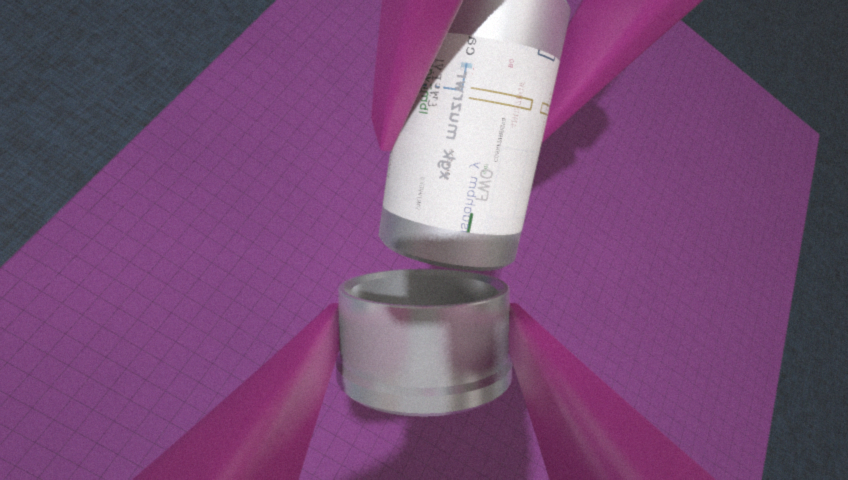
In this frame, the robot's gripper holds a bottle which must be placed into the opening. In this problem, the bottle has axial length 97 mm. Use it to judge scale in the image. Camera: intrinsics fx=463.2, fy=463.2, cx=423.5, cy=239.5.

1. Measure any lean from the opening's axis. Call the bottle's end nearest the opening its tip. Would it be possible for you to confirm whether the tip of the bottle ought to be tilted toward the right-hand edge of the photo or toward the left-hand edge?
It ought to be tilted toward the right-hand edge.
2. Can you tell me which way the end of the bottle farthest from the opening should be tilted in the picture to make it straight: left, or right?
Left
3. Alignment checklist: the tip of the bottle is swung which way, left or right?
left
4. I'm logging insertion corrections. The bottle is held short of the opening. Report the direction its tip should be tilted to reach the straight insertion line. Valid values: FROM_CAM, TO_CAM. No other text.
TO_CAM
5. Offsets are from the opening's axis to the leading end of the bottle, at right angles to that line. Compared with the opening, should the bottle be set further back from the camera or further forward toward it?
Further forward
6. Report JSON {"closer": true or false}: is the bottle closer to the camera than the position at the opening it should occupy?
{"closer": false}
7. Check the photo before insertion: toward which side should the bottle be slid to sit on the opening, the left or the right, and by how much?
The left, 8 mm
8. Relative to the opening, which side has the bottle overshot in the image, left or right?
Right
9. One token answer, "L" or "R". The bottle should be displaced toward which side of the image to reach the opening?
L
